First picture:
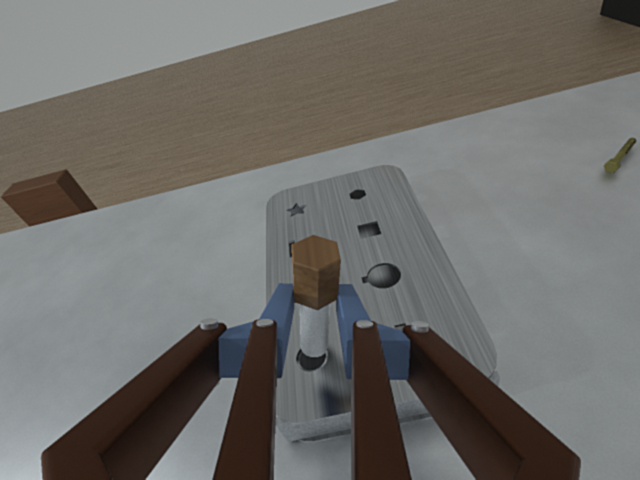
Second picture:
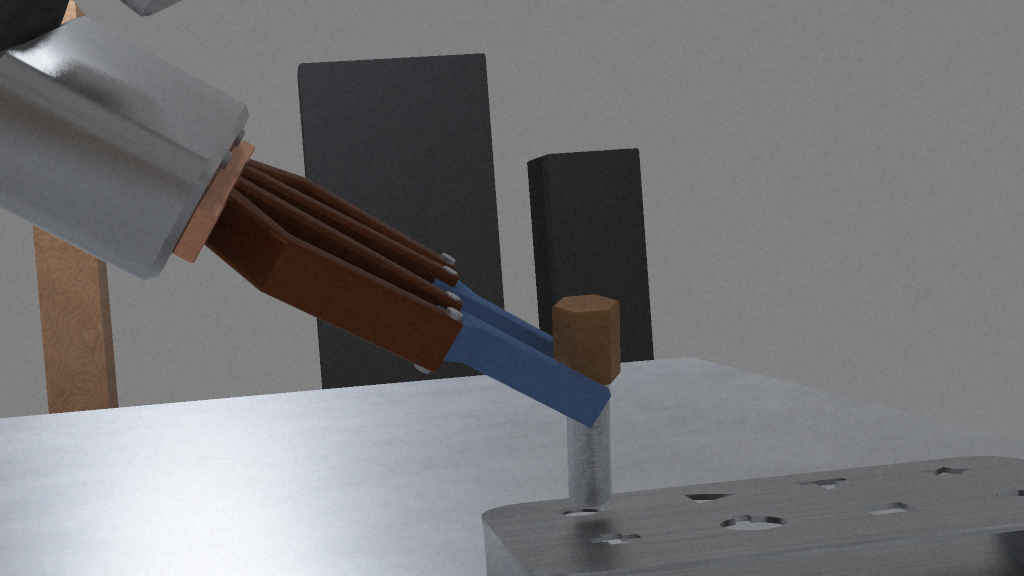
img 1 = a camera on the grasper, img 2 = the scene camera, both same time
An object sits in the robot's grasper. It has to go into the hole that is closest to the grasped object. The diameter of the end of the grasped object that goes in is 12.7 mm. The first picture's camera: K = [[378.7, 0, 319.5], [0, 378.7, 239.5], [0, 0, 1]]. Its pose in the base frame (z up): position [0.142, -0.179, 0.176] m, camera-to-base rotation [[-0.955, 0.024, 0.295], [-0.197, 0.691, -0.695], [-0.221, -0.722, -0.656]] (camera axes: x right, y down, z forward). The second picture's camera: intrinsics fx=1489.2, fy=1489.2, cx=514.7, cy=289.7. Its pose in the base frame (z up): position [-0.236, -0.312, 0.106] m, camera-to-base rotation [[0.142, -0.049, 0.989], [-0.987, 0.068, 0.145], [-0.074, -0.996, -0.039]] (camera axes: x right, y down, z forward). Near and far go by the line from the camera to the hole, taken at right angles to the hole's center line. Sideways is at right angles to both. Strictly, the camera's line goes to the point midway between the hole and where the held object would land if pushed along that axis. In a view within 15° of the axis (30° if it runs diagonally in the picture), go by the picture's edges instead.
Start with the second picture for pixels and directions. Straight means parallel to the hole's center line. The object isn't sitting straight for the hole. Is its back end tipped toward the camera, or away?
Toward

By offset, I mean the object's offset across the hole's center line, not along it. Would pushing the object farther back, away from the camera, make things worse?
No

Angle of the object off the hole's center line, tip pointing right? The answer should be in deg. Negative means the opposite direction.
-2.6

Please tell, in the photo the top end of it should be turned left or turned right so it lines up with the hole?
left
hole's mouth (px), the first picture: x=311, y=356
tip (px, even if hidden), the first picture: x=314, y=347
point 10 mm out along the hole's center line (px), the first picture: x=306, y=344
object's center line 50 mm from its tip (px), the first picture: x=315, y=271
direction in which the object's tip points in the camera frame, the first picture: [-0.02, 0.76, 0.65]
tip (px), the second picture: x=590, y=500
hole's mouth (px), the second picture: x=580, y=510
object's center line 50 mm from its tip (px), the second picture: x=586, y=339
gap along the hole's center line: 3.0 mm
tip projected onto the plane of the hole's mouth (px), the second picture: x=590, y=510
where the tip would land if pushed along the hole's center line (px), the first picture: x=315, y=350

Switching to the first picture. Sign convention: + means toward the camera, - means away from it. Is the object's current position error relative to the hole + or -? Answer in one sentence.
The error is -.

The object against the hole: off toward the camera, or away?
away
